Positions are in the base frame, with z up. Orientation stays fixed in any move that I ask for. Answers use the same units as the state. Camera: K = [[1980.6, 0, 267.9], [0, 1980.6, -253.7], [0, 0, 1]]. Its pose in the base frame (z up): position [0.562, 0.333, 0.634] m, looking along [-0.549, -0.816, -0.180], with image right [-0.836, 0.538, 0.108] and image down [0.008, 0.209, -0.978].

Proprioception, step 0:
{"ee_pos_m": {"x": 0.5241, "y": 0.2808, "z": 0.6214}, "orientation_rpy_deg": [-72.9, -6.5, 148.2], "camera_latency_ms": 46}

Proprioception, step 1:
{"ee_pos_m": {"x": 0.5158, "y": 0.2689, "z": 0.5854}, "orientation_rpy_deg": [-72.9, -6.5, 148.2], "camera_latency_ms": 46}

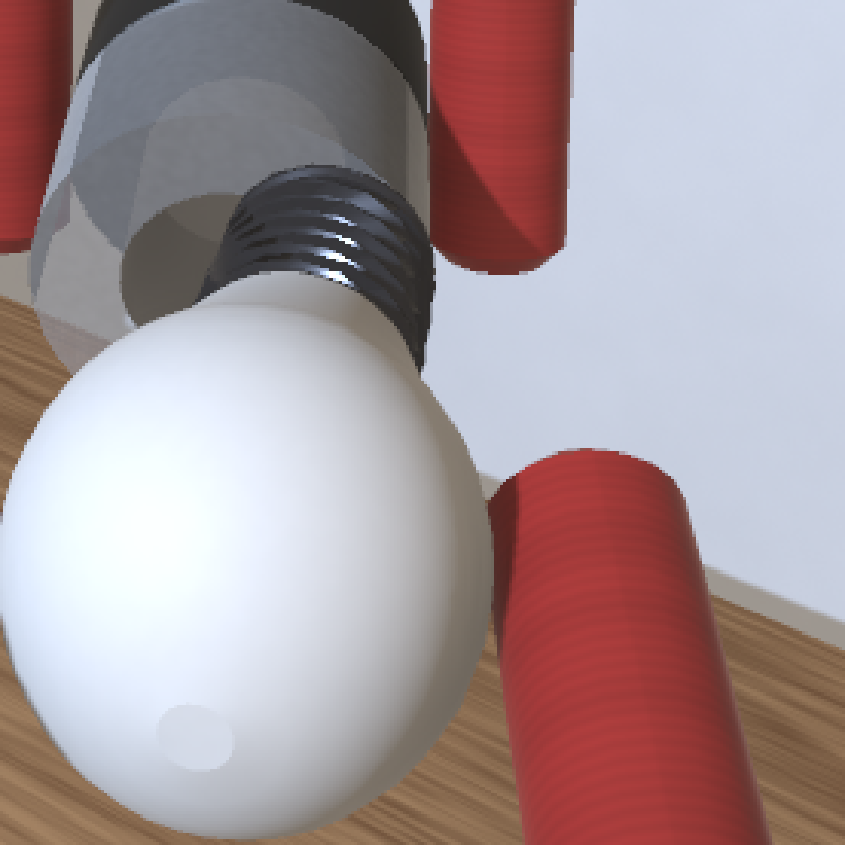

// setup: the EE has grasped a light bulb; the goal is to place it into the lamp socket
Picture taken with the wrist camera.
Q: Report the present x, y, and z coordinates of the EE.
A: {"x": 0.5158, "y": 0.2689, "z": 0.5854}
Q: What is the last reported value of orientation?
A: [-72.9, -6.5, 148.2]
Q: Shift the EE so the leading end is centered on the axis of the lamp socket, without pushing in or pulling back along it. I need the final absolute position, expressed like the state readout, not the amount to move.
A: {"x": 0.5195, "y": 0.2650, "z": 0.5805}
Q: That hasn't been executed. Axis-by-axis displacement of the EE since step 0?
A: {"x": -0.0083, "y": -0.0119, "z": -0.0360}
